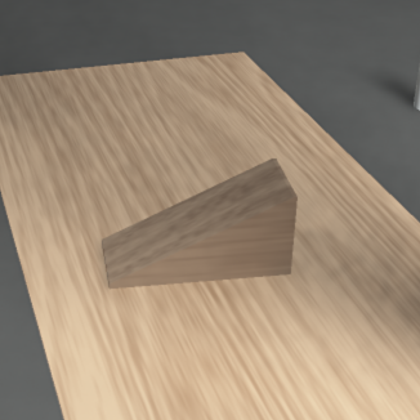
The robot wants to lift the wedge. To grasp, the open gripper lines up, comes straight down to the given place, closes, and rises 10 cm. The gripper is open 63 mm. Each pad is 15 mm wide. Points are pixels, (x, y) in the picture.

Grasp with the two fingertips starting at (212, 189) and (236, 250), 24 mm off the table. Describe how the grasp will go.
It's held firmly, and lifts cleanly.
